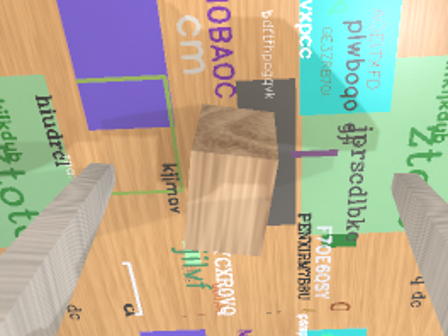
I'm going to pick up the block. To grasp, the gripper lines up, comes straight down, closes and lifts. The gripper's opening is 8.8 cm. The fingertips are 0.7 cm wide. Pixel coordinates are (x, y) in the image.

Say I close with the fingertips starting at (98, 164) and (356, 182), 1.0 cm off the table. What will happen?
It's held firmly, and lifts cleanly.
